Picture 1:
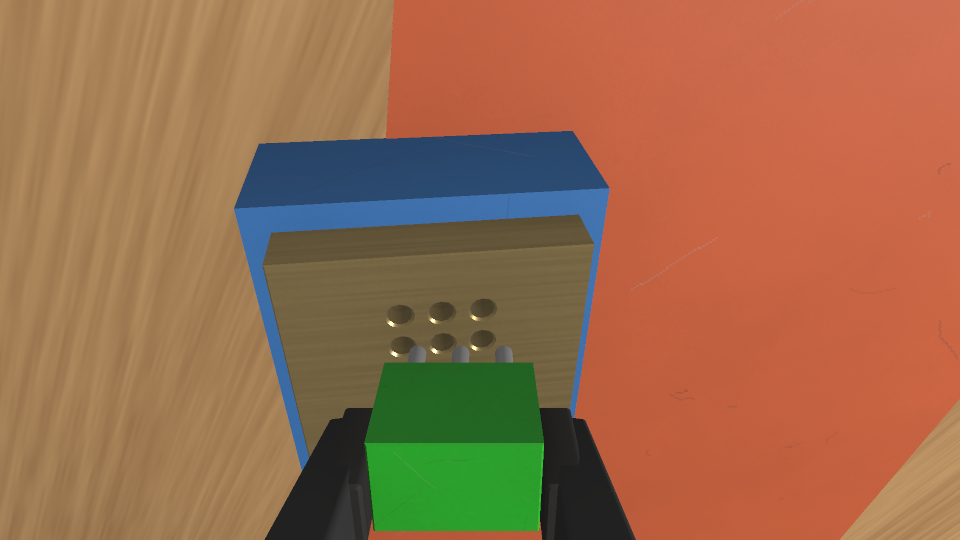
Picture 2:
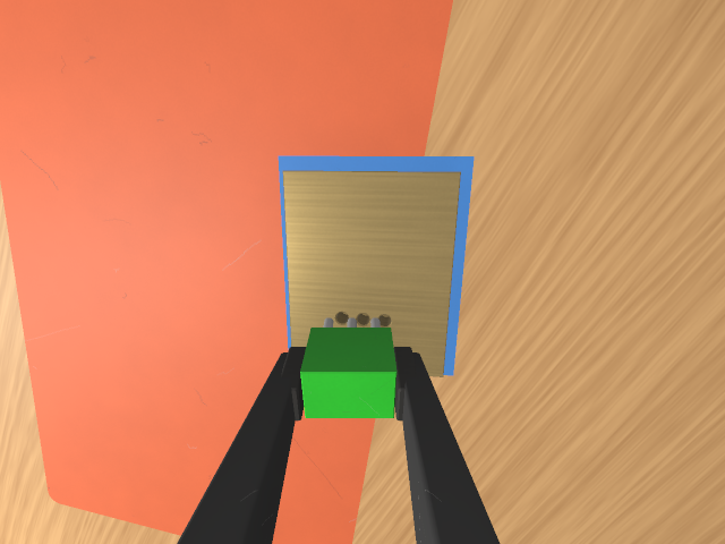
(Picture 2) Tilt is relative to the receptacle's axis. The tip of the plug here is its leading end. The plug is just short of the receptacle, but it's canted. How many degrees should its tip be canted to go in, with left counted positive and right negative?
-10°

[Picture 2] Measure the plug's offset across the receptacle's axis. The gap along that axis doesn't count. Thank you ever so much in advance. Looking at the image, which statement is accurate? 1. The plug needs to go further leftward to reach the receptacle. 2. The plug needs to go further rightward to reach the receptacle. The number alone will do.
2

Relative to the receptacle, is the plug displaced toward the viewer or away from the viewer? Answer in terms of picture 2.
Toward the viewer

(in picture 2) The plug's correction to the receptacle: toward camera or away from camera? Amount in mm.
Away from camera, 2.3 mm.

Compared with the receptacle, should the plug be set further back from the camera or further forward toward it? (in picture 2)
Further back

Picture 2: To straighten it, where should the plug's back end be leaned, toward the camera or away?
It should be leaned toward the camera.

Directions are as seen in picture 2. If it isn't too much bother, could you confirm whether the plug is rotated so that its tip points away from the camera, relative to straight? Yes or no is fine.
No
